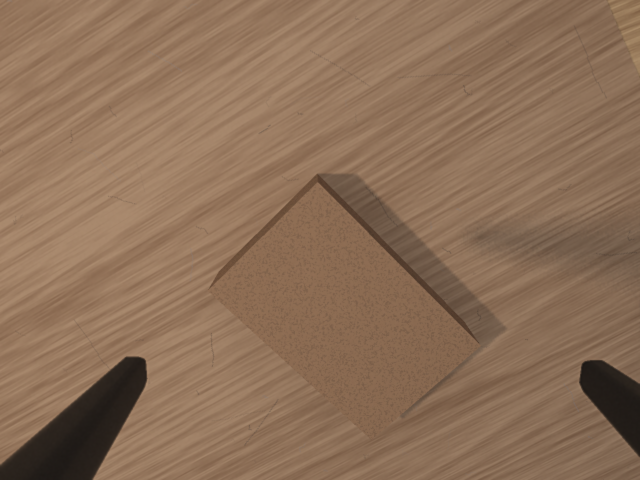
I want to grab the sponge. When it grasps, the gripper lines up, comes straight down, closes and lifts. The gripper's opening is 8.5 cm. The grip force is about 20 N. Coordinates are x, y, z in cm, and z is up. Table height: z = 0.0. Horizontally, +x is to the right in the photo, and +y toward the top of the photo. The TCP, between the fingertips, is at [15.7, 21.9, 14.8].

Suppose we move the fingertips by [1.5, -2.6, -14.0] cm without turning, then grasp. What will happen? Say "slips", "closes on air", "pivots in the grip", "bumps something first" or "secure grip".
bumps something first

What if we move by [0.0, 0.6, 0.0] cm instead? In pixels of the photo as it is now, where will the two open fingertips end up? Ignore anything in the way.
[144, 343] and [583, 347]

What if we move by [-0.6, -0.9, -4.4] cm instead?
[175, 324] and [481, 326]

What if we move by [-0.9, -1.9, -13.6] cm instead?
[220, 264] and [412, 266]

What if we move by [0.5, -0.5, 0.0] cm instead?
[175, 394] and [603, 397]

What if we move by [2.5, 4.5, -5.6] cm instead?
[286, 124] and [594, 128]
